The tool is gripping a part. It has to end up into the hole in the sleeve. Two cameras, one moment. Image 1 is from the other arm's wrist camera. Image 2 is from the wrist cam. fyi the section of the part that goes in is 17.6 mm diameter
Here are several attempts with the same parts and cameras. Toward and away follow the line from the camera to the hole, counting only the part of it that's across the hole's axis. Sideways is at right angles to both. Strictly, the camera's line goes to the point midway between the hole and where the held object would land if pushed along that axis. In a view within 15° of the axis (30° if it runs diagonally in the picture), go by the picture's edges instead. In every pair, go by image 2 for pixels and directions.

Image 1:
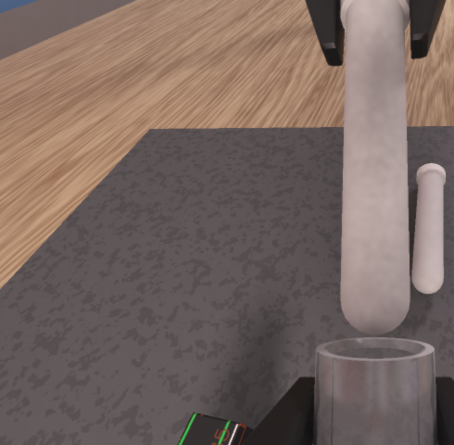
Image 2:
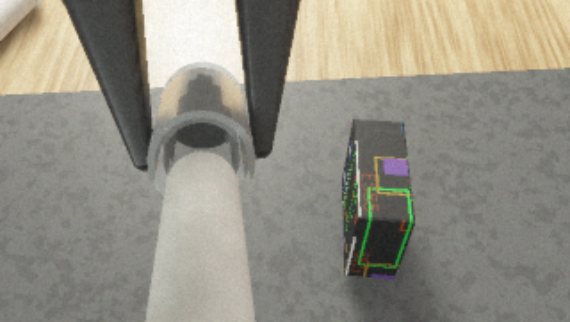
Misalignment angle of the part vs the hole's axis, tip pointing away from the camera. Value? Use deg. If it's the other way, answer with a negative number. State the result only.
0

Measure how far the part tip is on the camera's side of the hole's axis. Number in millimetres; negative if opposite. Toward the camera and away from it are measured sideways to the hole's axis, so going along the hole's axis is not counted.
-2.0
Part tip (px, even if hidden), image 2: (202, 173)
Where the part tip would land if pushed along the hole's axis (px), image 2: (202, 169)

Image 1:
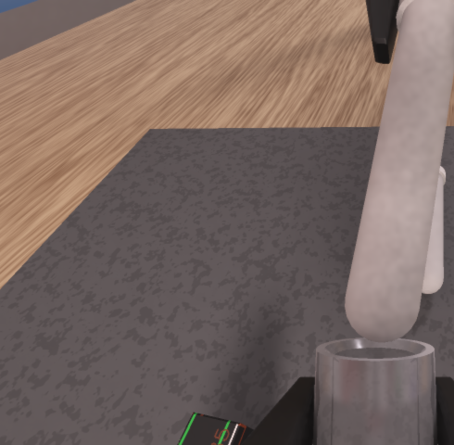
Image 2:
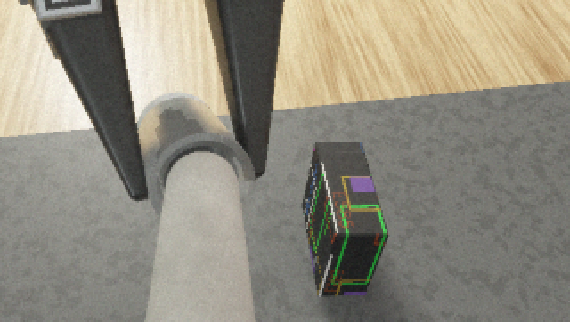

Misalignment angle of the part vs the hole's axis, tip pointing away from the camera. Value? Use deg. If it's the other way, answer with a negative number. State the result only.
0

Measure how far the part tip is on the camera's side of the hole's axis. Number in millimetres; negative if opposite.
3.8
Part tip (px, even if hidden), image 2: (202, 173)
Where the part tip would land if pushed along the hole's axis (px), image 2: (201, 170)

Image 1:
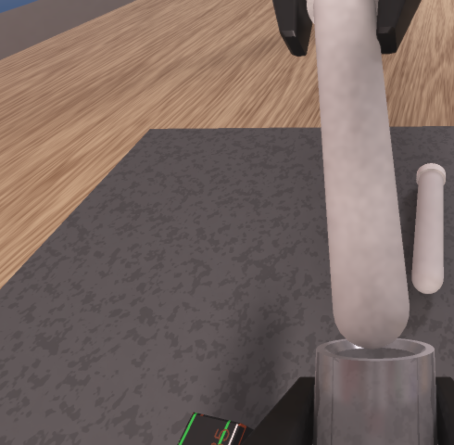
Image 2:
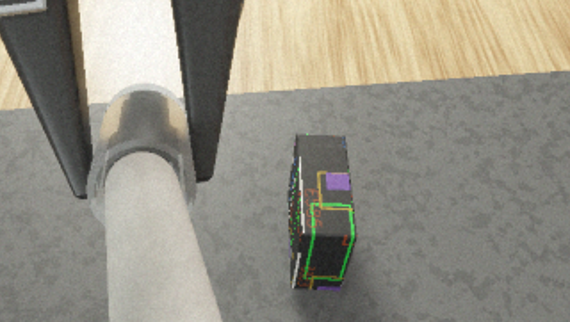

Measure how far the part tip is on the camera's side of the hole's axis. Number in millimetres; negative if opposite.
4.9
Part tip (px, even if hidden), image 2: (139, 174)
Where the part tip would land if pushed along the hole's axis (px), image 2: (139, 172)

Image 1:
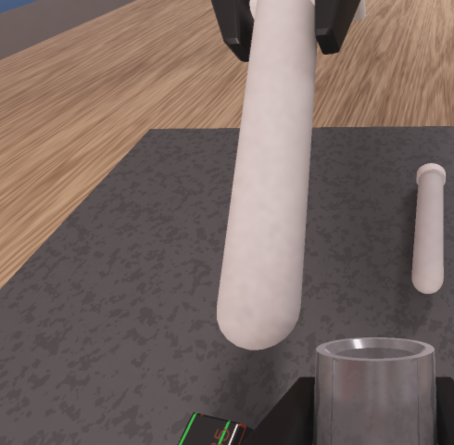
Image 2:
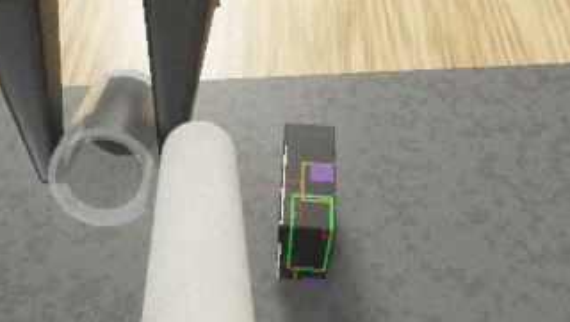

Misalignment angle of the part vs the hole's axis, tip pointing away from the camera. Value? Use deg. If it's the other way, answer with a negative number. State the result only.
-4

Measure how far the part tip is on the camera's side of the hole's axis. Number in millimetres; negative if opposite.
15.7
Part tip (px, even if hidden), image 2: (198, 140)
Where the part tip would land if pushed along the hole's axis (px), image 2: (198, 139)

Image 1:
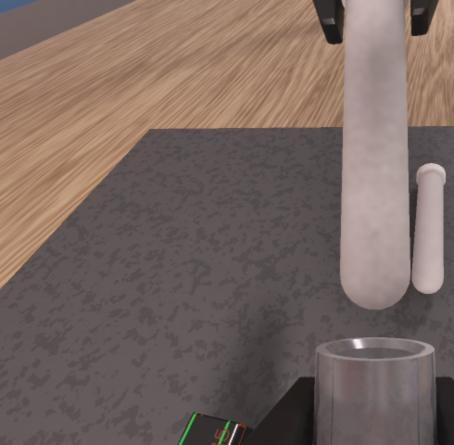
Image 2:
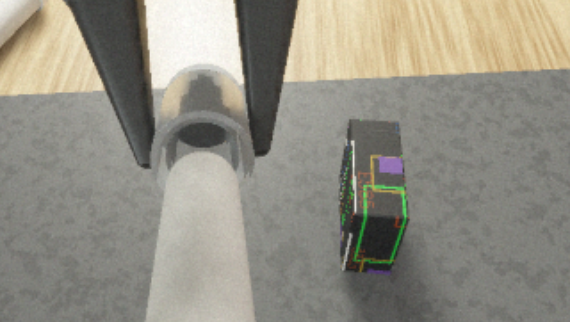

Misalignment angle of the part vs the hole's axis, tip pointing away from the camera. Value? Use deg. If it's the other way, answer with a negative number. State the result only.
0

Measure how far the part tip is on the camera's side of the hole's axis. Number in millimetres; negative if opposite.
0.0
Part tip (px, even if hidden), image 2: (202, 173)
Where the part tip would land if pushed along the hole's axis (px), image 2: (202, 160)
